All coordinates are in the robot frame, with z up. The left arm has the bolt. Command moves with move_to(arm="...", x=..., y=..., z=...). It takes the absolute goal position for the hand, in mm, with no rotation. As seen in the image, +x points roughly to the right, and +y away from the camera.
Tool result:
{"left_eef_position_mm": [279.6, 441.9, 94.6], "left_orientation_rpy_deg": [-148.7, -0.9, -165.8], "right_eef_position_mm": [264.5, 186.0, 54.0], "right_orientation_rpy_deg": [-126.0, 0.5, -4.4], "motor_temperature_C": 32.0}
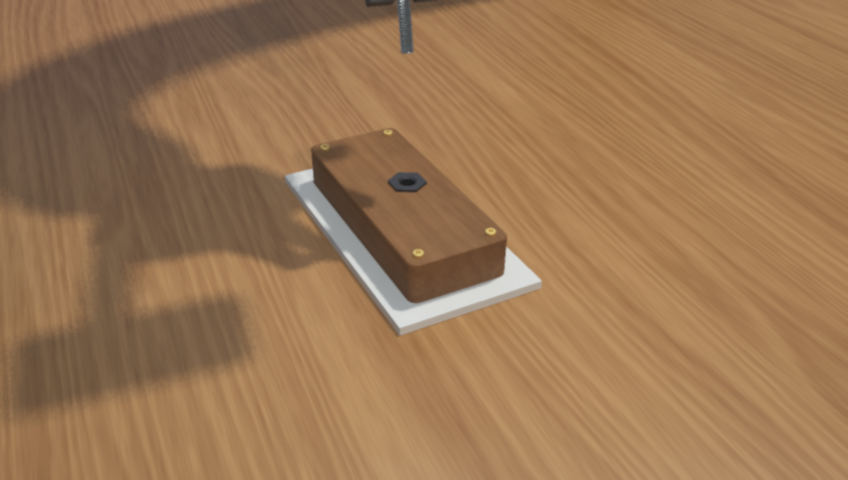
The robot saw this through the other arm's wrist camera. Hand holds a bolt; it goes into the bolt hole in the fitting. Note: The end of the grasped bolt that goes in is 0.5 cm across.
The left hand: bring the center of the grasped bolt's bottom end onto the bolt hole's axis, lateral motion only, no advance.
move_to(arm="left", x=279.4, y=442.5, z=94.6)
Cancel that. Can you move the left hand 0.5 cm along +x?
move_to(arm="left", x=284.6, y=441.9, z=94.6)
